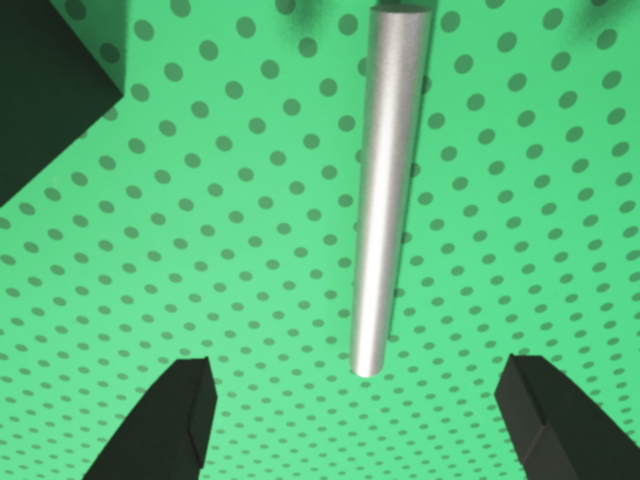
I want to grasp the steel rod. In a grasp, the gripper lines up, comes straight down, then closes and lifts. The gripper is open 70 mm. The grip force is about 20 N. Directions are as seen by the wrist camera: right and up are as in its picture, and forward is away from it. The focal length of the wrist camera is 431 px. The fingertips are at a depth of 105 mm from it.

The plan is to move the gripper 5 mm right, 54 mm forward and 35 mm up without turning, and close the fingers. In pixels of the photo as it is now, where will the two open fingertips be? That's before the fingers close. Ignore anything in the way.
[264, 235] and [454, 234]

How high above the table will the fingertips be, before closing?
6 mm

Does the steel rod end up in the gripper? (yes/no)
yes

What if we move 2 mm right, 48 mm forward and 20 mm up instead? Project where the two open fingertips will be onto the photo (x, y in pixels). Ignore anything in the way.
[252, 277] and [449, 275]

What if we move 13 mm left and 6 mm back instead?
[149, 385] and [454, 382]

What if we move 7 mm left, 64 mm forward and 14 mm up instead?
[236, 288] and [414, 287]
